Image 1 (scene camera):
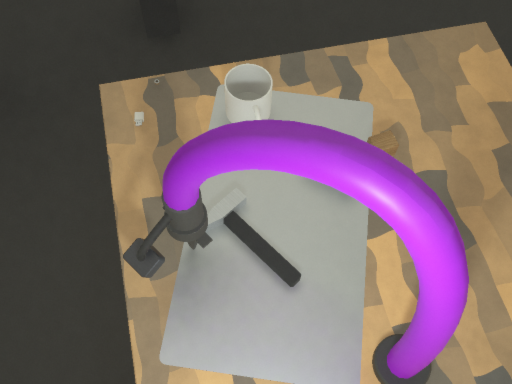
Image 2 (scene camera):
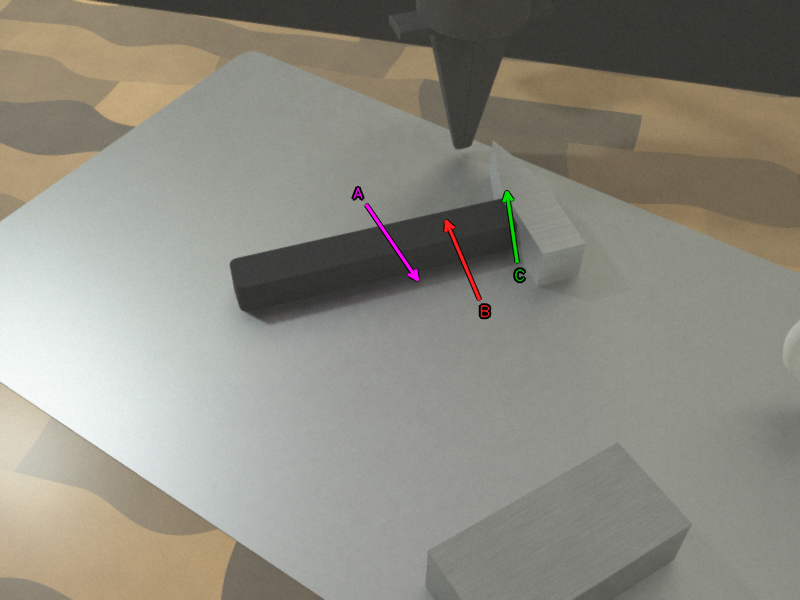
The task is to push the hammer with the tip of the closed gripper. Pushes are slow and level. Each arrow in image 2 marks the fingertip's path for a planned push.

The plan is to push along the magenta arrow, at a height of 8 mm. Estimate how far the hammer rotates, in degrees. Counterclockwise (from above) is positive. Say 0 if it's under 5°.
27
